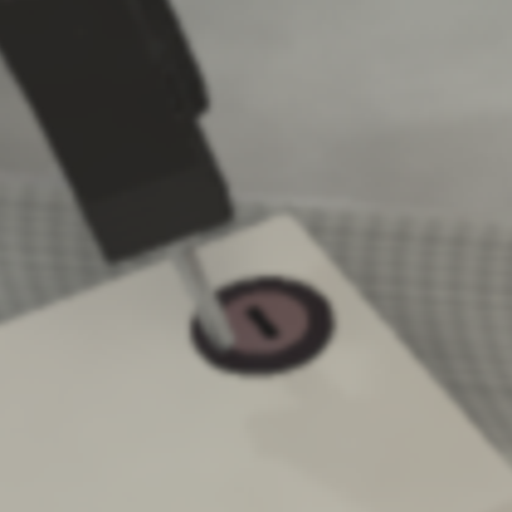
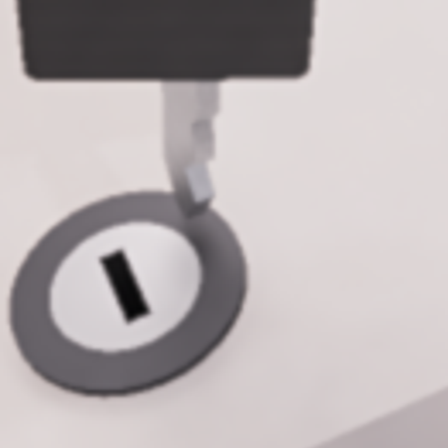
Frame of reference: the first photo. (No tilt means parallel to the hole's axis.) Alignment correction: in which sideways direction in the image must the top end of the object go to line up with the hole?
Right
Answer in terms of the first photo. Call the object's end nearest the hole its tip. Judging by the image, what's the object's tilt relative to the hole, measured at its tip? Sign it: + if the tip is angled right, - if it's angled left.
14°
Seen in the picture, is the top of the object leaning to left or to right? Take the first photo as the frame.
left
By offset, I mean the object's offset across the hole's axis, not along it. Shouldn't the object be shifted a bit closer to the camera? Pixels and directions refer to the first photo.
No
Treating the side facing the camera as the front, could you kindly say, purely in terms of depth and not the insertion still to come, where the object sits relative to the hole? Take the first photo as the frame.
In front of it
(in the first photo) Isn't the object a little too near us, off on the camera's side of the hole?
Yes
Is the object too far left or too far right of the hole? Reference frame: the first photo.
left
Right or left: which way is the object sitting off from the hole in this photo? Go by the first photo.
left
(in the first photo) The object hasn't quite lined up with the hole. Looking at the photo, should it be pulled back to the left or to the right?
It should be pulled back to the right.
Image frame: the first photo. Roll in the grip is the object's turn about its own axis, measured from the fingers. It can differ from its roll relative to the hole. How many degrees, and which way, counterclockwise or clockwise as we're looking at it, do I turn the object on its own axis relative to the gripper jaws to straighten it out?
22 degrees clockwise
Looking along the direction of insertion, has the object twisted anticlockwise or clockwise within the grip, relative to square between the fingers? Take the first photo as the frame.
anticlockwise
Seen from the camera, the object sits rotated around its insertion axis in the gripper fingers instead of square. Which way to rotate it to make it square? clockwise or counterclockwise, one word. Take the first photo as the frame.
clockwise
